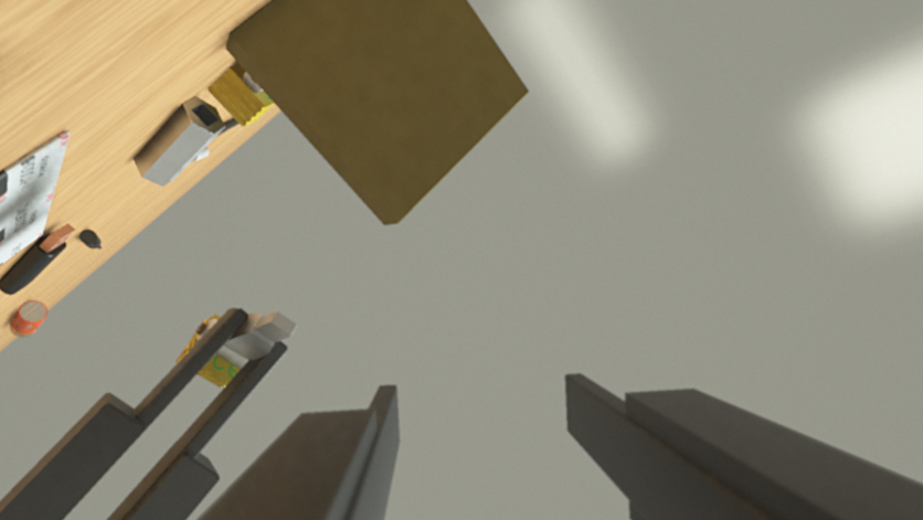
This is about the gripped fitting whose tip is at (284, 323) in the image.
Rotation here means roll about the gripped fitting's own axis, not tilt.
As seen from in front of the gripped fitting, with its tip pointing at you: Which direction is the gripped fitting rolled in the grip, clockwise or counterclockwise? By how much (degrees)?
Counterclockwise, 7°
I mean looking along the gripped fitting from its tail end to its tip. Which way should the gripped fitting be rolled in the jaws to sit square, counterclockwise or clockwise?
Counterclockwise
